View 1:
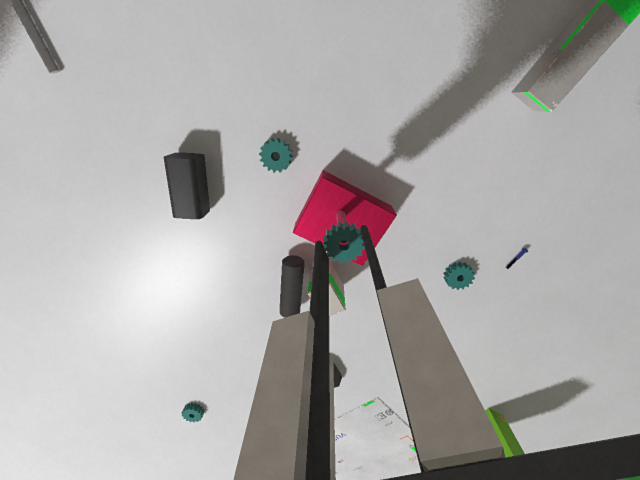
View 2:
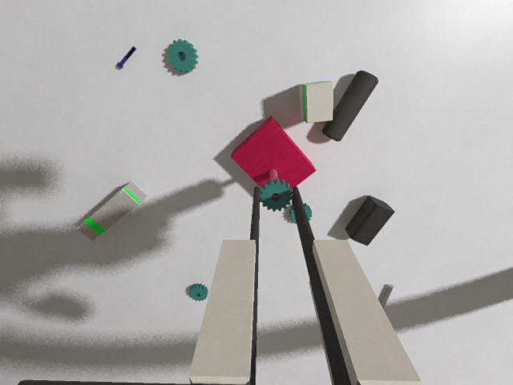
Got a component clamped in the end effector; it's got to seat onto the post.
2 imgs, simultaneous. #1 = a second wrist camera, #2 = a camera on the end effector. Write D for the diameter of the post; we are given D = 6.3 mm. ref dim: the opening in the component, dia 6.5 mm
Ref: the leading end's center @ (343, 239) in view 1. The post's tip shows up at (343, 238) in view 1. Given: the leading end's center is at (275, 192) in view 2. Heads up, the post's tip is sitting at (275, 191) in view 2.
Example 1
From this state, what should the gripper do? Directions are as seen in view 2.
It's lined up and straight, so guide it straight on.
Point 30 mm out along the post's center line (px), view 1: (346, 264)
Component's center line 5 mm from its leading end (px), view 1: (344, 243)
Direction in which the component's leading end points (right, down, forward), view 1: [0.03, -0.42, 0.91]
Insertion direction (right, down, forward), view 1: [0.03, -0.42, 0.91]
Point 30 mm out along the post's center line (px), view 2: (277, 212)
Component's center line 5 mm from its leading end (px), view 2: (275, 195)
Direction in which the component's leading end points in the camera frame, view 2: [0.04, -0.42, 0.91]
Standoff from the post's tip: 1.1 mm
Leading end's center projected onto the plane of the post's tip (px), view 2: (275, 191)
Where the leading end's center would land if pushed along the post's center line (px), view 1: (343, 238)
